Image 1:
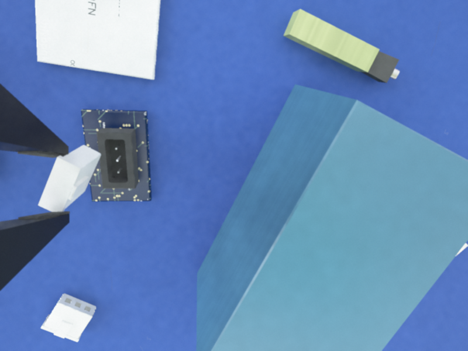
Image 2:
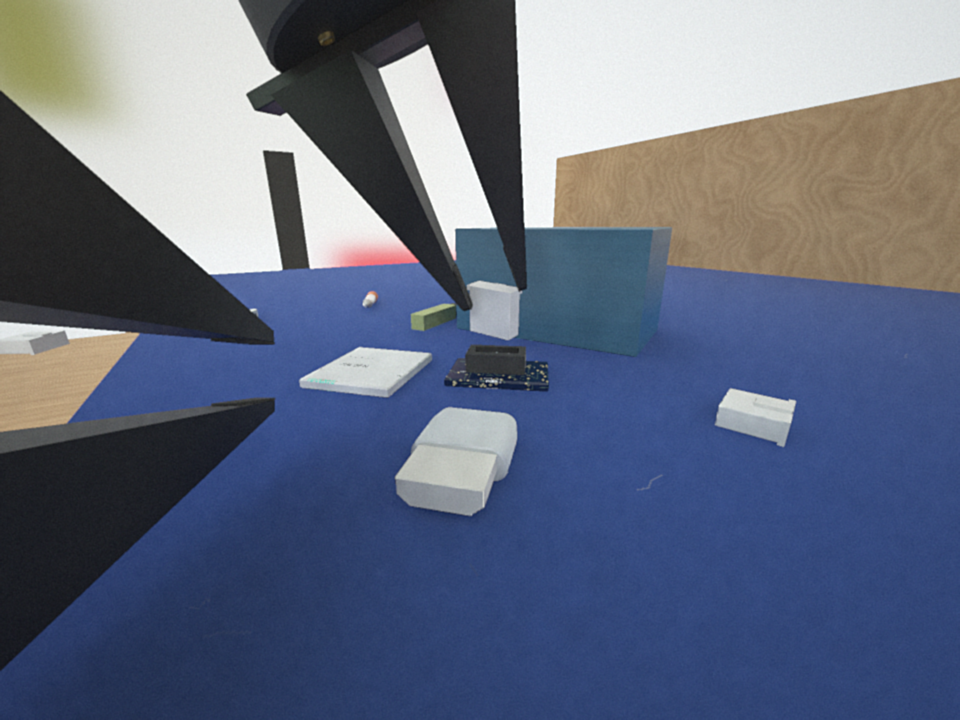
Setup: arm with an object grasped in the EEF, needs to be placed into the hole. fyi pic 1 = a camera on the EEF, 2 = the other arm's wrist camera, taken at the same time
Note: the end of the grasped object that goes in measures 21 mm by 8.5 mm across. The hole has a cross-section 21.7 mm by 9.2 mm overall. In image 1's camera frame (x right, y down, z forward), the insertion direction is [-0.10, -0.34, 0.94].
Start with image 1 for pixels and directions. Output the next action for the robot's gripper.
Tilt the object's back end 6.2 deg right, pivoting on its leading end. Turn it 27.7 deg counterclockwise, as seen from its back end. Shift the object 11.1 mm right and 0.6 mm toward the bottom of the picture. Then guide it straight in.
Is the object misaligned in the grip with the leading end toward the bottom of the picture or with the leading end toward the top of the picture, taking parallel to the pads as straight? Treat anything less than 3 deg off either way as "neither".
Up
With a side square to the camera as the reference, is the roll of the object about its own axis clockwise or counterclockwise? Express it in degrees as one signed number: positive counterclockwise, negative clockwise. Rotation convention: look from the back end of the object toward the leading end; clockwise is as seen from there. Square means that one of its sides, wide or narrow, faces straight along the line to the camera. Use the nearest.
25.4
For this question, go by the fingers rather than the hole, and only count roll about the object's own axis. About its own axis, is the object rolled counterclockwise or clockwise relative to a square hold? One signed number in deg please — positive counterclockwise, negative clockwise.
-31.4
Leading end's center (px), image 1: [83, 168]
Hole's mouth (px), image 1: [116, 161]
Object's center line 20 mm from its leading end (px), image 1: [60, 186]
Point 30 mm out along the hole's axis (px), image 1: [97, 184]
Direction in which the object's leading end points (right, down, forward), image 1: [0.01, -0.35, 0.94]
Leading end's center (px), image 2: [493, 332]
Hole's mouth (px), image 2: [496, 349]
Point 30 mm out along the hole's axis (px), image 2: [497, 288]
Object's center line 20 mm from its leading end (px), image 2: [494, 289]
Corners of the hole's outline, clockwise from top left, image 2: [476, 346], [519, 347], [518, 353], [473, 351]
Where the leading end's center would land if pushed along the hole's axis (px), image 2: [493, 357]
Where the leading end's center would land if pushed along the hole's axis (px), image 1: [92, 161]
